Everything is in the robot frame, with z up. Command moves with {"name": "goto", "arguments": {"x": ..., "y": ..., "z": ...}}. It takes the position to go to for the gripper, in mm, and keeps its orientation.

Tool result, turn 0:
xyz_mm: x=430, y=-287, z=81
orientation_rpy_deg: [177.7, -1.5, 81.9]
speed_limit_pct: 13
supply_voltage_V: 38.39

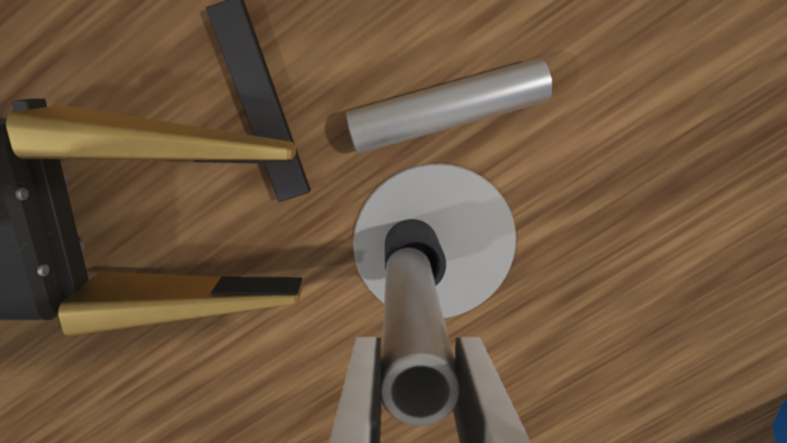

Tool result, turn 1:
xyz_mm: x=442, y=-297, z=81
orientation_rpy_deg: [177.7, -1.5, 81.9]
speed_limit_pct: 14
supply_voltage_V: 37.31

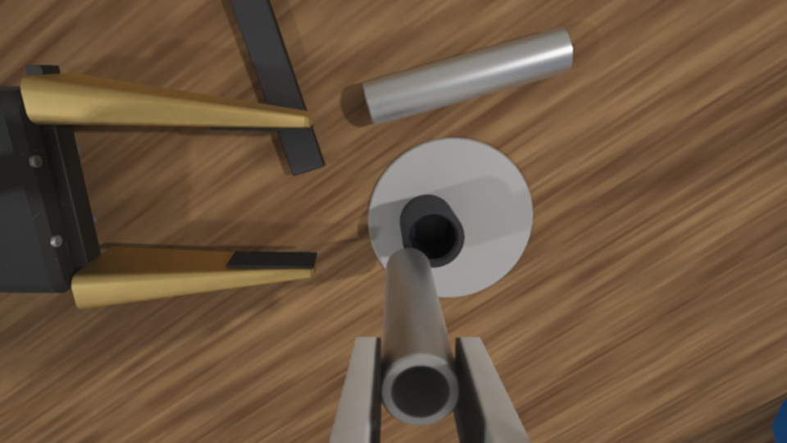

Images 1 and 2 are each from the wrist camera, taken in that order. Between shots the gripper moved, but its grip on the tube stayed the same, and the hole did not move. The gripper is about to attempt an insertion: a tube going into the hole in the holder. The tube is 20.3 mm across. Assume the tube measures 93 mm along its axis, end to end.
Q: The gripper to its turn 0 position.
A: {"name": "goto", "arguments": {"x": 430, "y": -287, "z": 81}}
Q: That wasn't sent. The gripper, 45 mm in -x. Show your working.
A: Now at x=442, y=-297, z=81
Move by x=-45, y=0, z=0
x: 442 - 45 = 397
y: -297 + 0 = -297
z: 81 + 0 = 81
So: {"name": "goto", "arguments": {"x": 397, "y": -297, "z": 81}}
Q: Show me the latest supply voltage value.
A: 37.31 V
